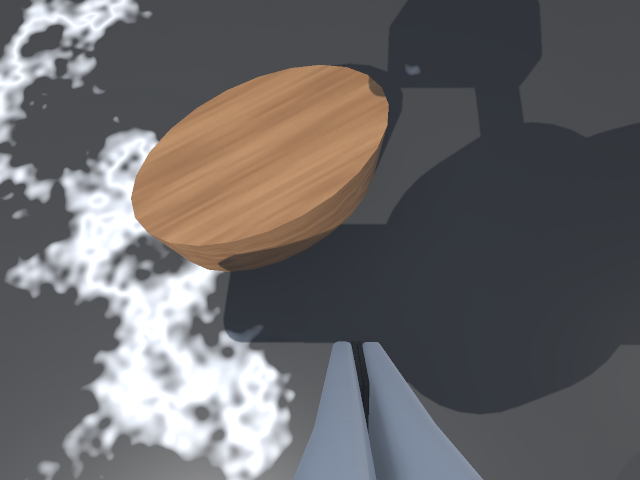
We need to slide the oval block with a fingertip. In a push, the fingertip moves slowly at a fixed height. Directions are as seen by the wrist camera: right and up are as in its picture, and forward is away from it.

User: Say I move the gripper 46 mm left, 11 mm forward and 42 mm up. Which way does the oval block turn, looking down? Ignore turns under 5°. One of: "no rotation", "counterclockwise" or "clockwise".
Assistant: clockwise
